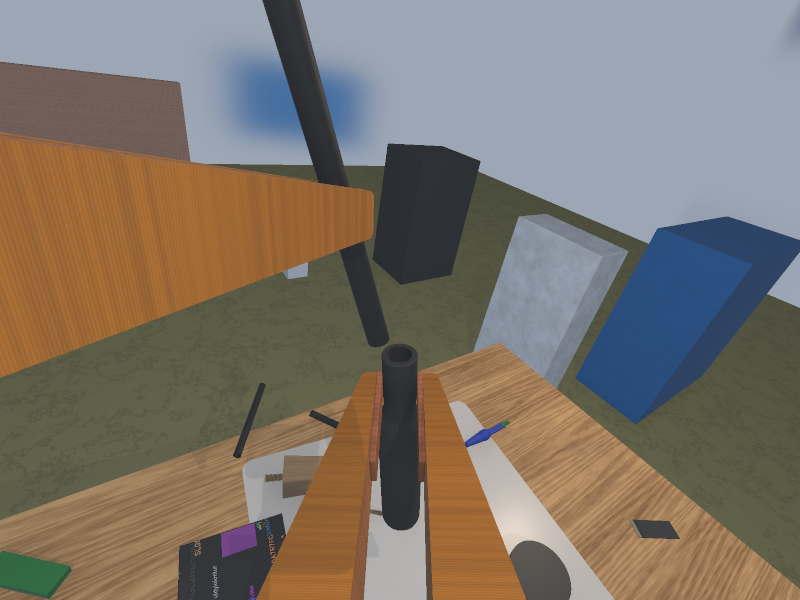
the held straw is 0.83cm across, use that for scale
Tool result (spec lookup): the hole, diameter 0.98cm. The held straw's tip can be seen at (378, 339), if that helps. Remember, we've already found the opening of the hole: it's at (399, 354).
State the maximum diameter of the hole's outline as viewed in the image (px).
25
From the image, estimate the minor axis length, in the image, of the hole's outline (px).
16
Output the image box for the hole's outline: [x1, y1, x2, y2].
[387, 346, 412, 362]
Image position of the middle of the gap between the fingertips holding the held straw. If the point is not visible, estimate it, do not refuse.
(353, 208)
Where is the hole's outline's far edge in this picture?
(399, 346)
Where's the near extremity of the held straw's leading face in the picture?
(378, 347)
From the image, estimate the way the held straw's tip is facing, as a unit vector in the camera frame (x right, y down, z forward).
[0.19, 0.83, 0.52]
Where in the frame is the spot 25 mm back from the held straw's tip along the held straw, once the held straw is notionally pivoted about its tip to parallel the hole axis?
(376, 280)
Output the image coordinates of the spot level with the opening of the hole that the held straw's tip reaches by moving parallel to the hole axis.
(379, 361)
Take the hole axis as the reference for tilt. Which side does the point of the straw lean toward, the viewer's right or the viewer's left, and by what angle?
The viewer's right, 11°
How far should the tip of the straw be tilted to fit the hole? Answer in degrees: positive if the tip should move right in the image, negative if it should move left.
-11°
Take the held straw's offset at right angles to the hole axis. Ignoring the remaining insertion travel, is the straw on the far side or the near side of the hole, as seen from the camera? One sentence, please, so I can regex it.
It is on the near side.
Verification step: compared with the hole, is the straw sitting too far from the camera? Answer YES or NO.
NO
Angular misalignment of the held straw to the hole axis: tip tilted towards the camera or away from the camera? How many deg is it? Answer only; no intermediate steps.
0°
